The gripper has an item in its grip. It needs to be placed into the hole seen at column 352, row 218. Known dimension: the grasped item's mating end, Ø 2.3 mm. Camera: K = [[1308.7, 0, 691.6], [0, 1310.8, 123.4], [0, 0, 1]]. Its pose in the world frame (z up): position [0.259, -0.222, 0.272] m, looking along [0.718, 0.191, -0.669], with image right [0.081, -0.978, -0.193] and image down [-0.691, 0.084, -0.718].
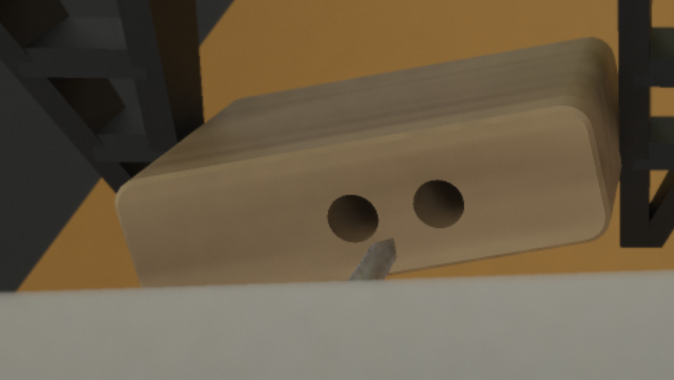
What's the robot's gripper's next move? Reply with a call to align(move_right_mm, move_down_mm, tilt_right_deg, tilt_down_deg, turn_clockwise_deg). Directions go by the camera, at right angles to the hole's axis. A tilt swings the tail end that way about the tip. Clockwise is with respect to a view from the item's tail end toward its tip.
align(-4.4, -0.1, 0, 0, 0)
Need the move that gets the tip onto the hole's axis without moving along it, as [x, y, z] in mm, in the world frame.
[-0.3, 4.3, 0.9]
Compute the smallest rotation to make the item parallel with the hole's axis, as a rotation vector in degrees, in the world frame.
[0, 0, 0]
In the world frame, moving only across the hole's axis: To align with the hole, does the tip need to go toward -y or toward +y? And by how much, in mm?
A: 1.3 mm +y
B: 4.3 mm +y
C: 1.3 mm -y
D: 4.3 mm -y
B
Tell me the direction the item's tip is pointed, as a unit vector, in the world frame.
[0.88, 0.15, -0.45]
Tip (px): (392, 239)
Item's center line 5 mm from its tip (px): (377, 262)
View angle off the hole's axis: 25 degrees
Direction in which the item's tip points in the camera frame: [0.01, -0.27, 0.96]
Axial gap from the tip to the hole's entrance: 4.7 mm
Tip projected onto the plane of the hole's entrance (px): (404, 219)
